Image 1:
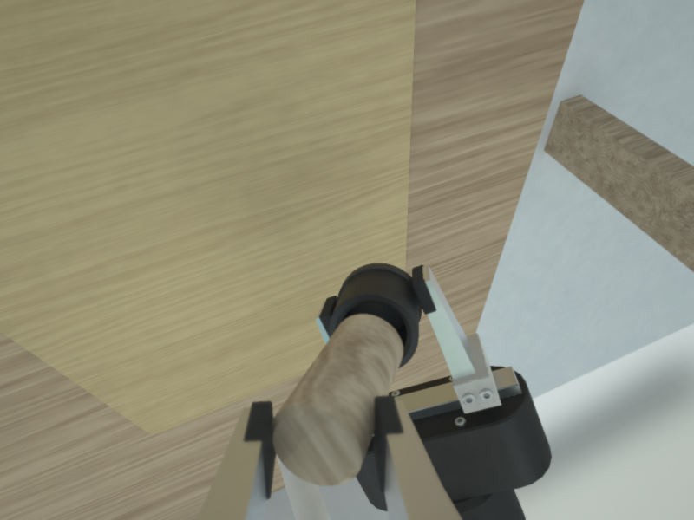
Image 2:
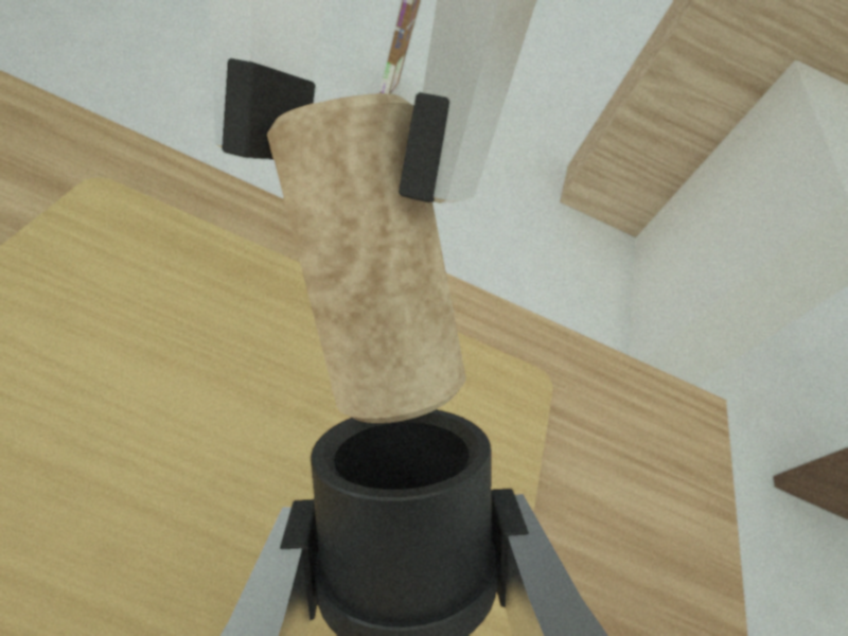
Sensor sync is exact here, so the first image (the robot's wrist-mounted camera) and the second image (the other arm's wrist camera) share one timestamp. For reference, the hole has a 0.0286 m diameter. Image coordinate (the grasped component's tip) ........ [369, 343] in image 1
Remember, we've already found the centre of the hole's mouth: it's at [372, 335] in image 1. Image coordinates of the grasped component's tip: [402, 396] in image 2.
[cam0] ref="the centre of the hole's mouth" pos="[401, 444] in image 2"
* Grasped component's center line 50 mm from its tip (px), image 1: [321, 432]
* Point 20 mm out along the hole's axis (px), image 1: [366, 362]
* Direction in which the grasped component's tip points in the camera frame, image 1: [0.32, -0.34, 0.88]
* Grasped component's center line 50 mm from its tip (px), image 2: [349, 153]
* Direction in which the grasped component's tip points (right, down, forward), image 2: [0.19, 0.95, 0.23]
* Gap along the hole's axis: 10.0 mm
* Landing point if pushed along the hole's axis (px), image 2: [404, 439]
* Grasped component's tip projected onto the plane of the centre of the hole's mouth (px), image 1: [372, 330]
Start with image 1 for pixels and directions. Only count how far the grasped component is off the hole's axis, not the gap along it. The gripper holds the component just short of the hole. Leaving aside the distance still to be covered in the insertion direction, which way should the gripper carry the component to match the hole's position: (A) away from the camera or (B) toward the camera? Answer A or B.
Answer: A
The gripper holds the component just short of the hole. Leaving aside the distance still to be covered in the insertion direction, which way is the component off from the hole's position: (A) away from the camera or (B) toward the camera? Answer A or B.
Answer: B
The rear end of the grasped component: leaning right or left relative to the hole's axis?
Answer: Left
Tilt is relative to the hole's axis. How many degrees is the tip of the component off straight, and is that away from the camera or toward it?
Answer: 3.4°, toward the camera
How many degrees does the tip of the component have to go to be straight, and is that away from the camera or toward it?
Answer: 3.4°, away from the camera
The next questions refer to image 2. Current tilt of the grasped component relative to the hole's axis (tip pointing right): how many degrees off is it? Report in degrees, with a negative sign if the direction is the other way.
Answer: +9.4
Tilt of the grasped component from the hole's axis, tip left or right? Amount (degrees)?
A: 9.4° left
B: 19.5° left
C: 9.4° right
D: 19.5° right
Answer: C
